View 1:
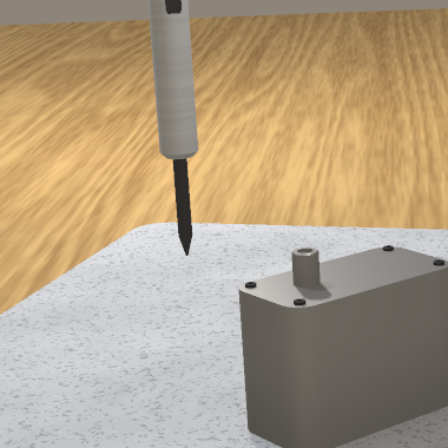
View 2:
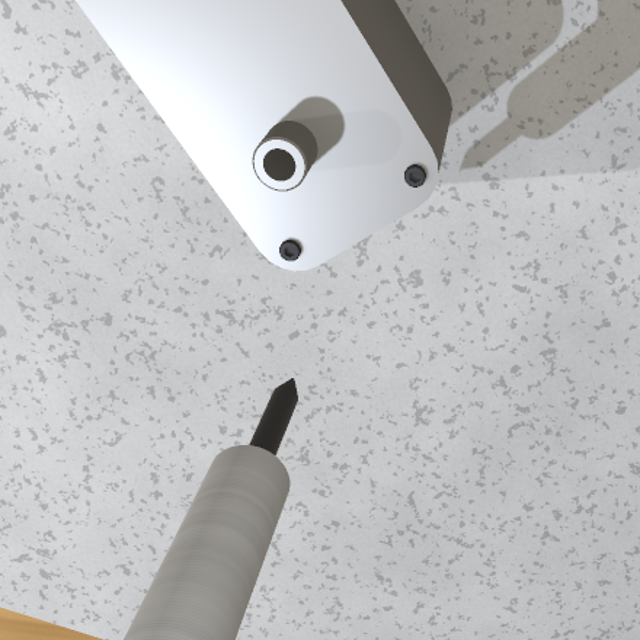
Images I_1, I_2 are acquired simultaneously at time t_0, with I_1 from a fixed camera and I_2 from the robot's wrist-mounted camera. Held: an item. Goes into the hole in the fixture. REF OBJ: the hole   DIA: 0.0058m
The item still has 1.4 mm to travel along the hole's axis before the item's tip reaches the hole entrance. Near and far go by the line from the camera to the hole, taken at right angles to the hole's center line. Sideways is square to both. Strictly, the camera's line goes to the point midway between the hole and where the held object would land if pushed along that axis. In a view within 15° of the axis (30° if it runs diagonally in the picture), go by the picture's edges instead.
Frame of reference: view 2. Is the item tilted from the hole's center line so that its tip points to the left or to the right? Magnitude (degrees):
right, 1°

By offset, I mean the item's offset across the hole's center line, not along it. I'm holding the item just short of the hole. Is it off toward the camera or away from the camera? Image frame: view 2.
It's off away from the camera.

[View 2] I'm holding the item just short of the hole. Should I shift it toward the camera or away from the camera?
I should shift it toward the camera.
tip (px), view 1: (187, 255)
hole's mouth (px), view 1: (305, 250)
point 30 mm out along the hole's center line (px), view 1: (300, 169)
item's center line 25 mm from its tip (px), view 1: (181, 187)
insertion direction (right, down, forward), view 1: [0.04, 0.97, 0.24]
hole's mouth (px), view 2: (279, 165)
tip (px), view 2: (292, 379)
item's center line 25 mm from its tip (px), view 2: (266, 442)
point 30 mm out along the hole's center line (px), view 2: (243, 217)
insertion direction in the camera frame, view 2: [-0.01, -0.51, 0.86]
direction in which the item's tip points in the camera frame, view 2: [0.00, -0.51, 0.86]
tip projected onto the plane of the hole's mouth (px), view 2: (294, 376)
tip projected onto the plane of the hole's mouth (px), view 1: (187, 259)

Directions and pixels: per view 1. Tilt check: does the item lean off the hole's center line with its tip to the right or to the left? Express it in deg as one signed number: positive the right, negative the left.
0

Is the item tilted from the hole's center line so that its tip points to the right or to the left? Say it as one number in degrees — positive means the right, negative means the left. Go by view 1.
0
